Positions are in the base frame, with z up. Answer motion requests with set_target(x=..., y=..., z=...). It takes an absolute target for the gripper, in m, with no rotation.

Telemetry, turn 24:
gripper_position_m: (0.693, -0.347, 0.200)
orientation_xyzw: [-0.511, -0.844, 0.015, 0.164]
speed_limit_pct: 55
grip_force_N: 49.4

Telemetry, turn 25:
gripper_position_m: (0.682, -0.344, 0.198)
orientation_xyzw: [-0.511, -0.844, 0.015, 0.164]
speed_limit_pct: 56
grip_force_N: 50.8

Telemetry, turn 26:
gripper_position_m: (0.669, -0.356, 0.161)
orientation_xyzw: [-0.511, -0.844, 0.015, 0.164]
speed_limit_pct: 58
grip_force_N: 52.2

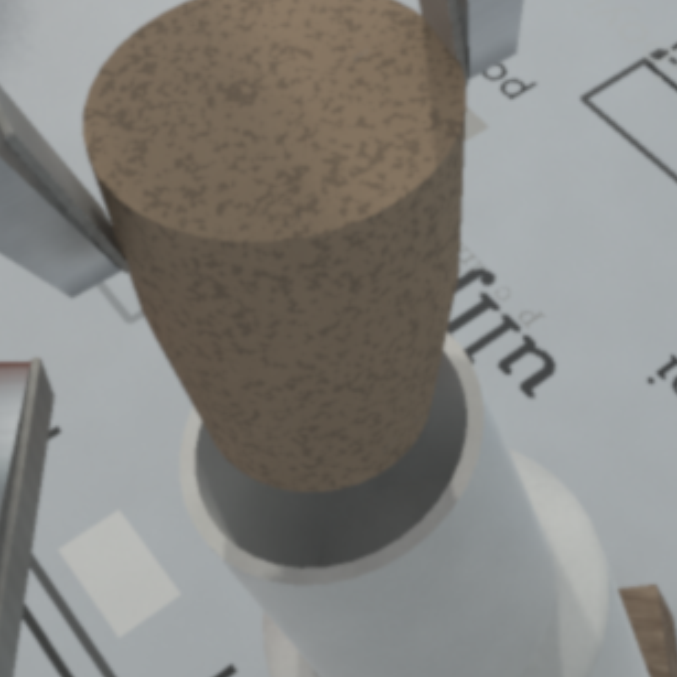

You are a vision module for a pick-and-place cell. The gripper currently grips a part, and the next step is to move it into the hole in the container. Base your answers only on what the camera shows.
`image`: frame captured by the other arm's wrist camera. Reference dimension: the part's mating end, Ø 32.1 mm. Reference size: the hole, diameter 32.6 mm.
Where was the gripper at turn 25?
(0.682, -0.344, 0.198)
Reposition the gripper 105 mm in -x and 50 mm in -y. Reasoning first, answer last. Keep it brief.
Now at (0.669, -0.356, 0.161)
Move by (-0.105, -0.050, 0.000)
x: 0.669 - 0.105 = 0.564
y: -0.356 - 0.050 = -0.406
z: 0.161 + 0.000 = 0.161
Answer: set_target(x=0.564, y=-0.406, z=0.161)
